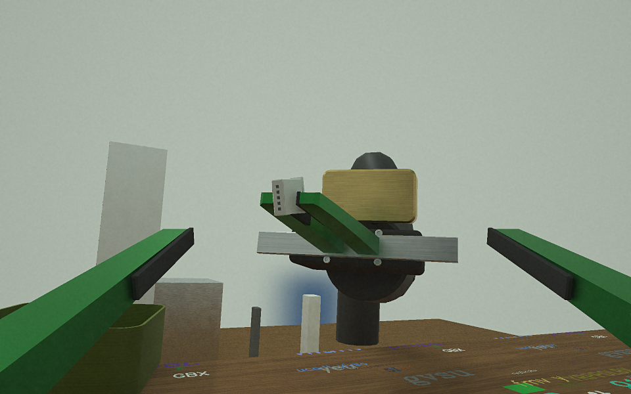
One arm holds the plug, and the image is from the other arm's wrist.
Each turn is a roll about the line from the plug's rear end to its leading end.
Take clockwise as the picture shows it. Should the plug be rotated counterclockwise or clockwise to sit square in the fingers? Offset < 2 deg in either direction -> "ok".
Clockwise

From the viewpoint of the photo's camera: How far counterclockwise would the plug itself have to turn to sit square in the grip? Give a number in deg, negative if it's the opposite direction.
-5

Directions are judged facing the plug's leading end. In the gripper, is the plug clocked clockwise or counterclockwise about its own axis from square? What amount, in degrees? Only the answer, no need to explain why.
Counterclockwise, 5 deg
